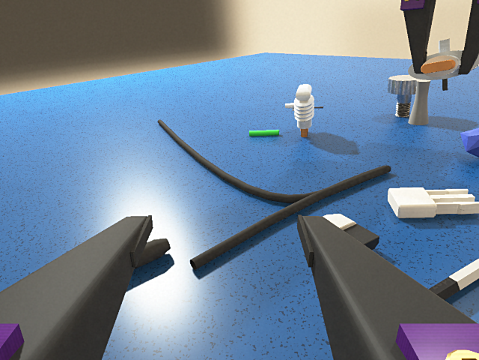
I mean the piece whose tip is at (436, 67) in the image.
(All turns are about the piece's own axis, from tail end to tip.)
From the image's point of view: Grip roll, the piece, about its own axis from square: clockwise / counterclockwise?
Counterclockwise
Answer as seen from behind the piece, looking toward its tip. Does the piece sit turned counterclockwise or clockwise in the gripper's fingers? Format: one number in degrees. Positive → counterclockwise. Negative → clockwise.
-11
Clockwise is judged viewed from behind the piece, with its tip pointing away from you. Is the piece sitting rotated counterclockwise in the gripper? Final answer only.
No
